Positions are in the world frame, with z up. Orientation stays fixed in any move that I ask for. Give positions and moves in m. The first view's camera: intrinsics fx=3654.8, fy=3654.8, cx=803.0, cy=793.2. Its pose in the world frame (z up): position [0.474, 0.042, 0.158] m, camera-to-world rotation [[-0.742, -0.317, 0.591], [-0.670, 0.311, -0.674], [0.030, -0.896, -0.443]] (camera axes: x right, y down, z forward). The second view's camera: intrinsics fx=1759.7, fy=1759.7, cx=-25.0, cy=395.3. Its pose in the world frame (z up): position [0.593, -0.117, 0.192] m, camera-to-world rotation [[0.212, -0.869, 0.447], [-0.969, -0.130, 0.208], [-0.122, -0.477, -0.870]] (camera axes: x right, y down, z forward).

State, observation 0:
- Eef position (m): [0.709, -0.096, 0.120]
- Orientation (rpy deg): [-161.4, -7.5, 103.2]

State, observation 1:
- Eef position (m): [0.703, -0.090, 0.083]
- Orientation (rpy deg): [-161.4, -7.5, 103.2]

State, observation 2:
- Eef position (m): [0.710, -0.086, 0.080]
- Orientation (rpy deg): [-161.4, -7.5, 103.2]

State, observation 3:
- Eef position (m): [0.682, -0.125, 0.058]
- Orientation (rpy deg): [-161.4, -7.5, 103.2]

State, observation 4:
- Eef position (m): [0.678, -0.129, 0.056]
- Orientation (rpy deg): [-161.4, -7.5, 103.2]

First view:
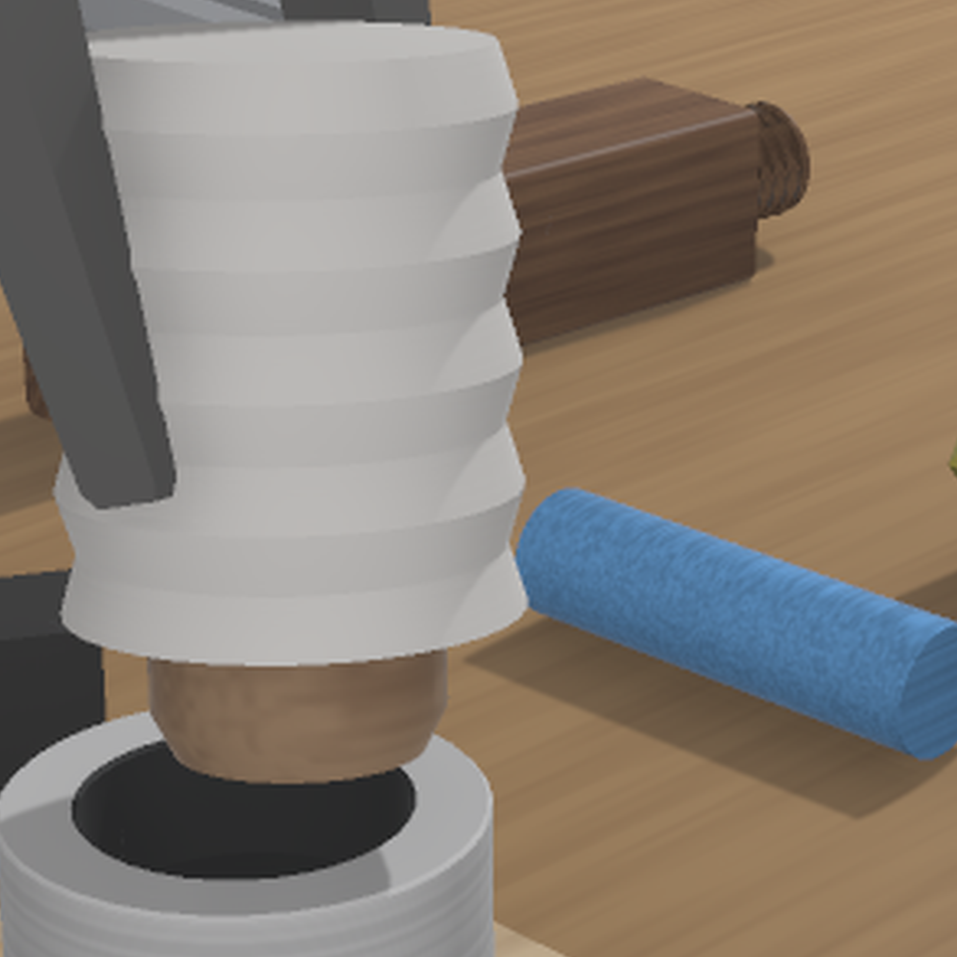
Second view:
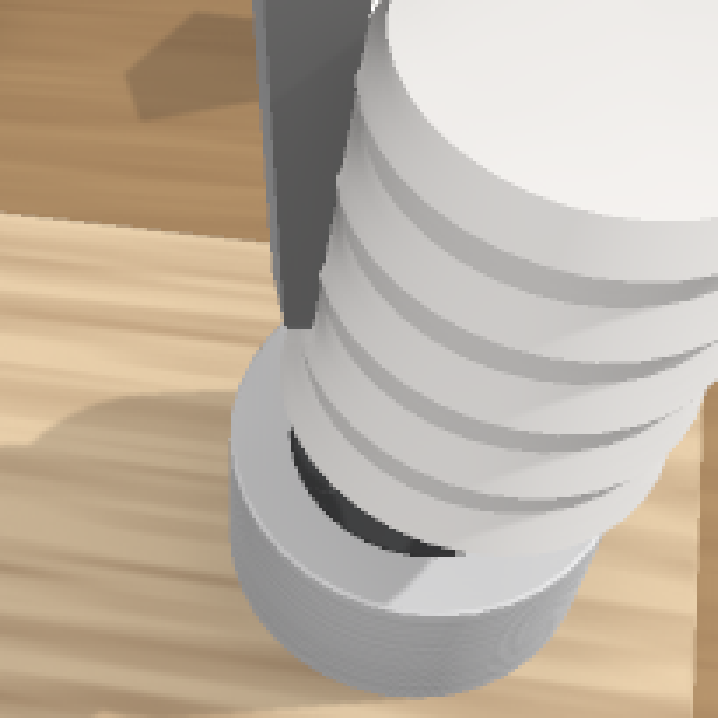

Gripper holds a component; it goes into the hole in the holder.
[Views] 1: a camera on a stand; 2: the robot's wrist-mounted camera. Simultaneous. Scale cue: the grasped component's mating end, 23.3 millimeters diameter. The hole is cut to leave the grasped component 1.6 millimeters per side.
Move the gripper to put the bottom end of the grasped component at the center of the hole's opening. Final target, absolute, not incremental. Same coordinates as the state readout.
[0.683, -0.127, 0.050]

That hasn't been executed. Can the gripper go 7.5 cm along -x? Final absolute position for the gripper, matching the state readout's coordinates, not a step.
[0.603, -0.129, 0.056]
